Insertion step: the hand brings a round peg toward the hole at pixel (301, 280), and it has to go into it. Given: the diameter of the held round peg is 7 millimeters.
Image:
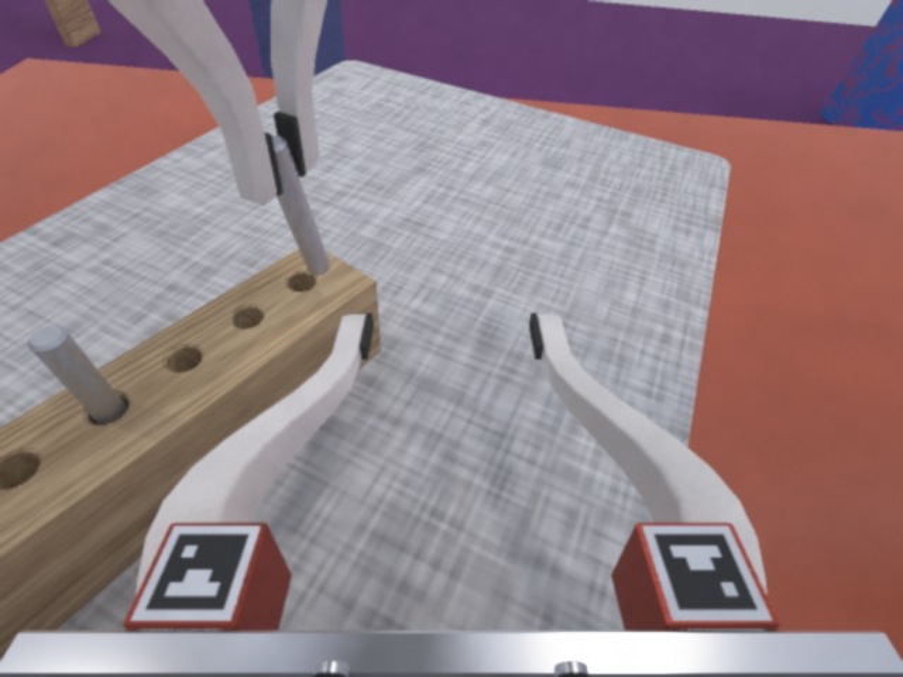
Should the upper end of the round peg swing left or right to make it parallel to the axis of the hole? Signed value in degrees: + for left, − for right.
-8
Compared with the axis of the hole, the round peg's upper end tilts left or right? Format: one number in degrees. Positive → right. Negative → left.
-8
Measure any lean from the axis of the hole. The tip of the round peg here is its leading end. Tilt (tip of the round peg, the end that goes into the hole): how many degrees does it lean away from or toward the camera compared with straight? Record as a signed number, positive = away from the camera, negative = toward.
4°
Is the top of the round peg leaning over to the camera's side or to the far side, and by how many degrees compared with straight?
To the camera's side, 4 degrees.
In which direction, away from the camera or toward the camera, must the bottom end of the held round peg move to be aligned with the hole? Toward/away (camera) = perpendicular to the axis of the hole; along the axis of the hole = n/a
away
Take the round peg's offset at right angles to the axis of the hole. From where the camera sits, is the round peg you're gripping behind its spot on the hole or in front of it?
In front
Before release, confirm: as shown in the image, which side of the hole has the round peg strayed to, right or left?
Right
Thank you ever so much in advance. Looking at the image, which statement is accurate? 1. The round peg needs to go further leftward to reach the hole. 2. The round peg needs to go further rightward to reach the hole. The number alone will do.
1
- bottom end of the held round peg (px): (319, 268)
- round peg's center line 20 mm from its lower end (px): (299, 217)
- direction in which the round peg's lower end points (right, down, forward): [0.05, 0.57, 0.82]
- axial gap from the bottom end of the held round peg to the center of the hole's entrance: 8 mm
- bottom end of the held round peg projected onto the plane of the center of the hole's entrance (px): (323, 288)
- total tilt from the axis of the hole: 9°
